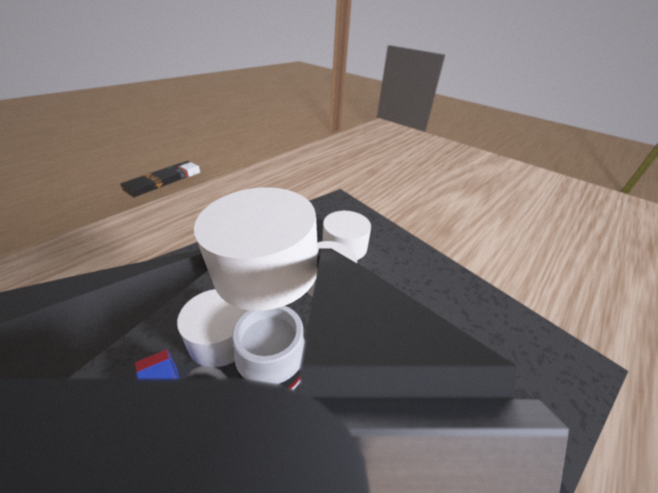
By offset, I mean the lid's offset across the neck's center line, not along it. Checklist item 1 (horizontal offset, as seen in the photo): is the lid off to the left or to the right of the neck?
Right

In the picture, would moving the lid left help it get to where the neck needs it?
Yes

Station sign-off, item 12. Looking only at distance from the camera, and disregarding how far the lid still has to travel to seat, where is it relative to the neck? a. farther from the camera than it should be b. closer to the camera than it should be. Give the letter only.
b

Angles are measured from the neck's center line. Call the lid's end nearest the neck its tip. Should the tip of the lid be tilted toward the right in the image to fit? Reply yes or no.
no

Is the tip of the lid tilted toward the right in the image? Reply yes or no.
yes
